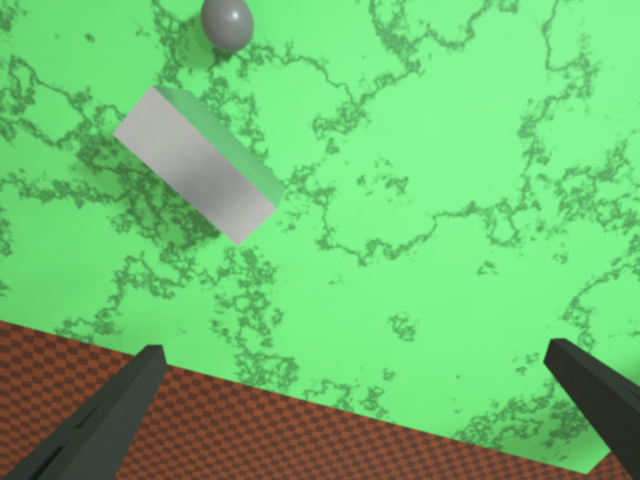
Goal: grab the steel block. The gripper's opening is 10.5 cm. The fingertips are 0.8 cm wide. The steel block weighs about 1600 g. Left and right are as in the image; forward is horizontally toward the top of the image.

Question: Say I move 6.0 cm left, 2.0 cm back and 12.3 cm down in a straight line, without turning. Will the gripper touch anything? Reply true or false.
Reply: false
